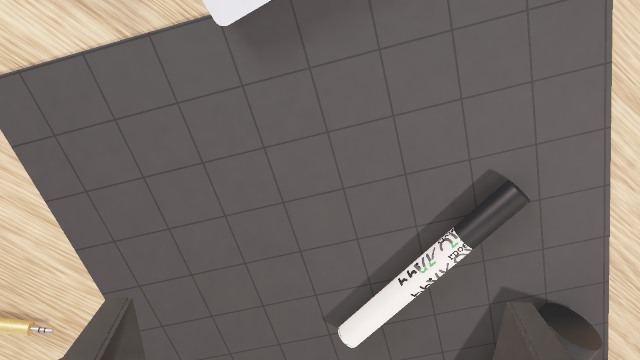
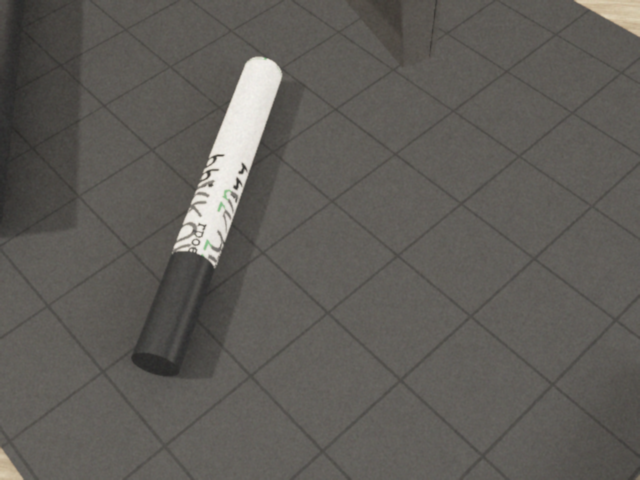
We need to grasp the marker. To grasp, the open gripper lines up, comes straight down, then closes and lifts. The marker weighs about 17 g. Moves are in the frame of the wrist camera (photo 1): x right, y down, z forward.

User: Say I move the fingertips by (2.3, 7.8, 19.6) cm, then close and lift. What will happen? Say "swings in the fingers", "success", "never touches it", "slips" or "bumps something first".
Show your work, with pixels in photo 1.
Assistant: Open fingertips: (285, 355) and (422, 357)
Their height above the table: 0.8 cm
Way in: clear.
Between the pads: nothing. They close 0.2 cm to the side of it.
Answer: never touches it

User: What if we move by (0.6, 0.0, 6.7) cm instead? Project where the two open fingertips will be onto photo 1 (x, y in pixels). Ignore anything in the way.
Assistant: (219, 277) and (449, 280)

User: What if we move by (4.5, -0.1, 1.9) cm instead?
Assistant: (319, 308) and (627, 312)
